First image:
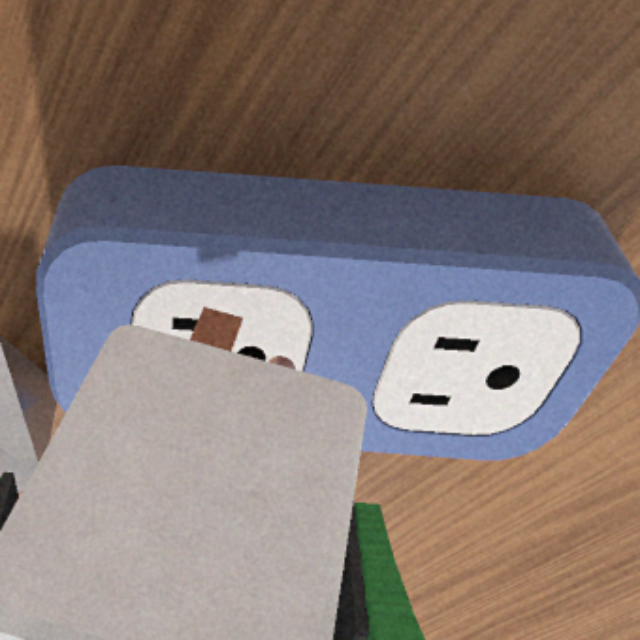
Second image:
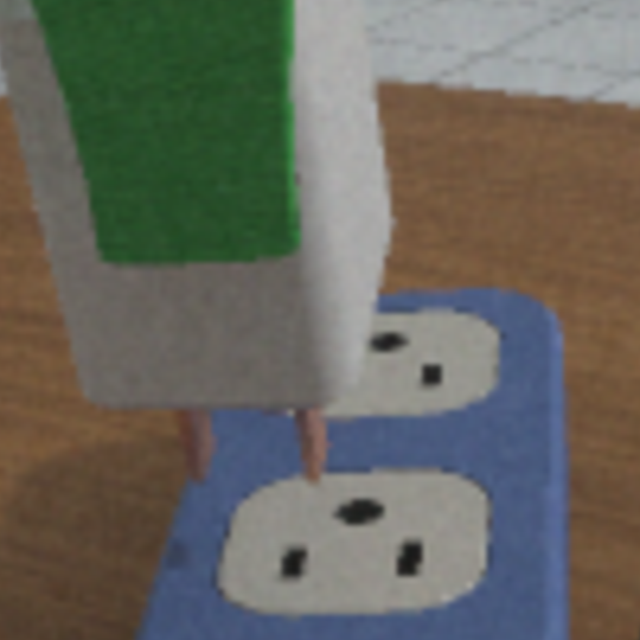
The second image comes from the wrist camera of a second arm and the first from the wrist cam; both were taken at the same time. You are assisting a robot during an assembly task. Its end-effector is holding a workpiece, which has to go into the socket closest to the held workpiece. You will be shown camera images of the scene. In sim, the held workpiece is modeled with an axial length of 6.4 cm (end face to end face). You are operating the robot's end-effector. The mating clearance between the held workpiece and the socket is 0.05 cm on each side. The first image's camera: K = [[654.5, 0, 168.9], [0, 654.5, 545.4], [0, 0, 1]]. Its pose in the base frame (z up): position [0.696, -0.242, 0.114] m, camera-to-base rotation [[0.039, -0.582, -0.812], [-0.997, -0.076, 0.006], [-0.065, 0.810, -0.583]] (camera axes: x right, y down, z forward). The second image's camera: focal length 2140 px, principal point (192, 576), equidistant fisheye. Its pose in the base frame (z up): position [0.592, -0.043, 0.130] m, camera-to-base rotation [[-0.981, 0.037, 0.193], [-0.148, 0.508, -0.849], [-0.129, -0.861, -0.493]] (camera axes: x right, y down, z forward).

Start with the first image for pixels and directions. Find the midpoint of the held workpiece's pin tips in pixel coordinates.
(246, 356)
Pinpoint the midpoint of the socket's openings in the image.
(218, 356)
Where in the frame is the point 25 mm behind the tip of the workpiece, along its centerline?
(210, 464)
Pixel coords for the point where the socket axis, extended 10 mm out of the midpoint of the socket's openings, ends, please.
(217, 393)
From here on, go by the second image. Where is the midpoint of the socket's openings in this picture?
(355, 537)
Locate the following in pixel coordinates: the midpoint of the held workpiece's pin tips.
(268, 436)
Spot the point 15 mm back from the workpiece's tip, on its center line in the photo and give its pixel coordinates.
(247, 326)
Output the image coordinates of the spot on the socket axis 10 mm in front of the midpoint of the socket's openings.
(346, 457)
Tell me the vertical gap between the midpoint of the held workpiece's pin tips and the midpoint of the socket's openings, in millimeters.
11.0
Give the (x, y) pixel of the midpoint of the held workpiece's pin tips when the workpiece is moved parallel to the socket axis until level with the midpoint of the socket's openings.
(279, 523)
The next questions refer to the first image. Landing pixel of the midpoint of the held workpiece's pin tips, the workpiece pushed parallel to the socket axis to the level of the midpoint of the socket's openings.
(246, 315)
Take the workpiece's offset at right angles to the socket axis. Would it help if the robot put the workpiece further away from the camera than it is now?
Yes
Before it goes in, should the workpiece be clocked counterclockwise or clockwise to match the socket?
counterclockwise
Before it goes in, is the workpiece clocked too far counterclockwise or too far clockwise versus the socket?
clockwise
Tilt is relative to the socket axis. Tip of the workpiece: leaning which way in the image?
Right
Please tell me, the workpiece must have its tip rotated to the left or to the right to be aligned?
To the left.
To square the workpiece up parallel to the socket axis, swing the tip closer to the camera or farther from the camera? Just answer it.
Closer
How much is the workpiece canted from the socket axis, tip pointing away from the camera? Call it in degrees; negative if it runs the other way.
2
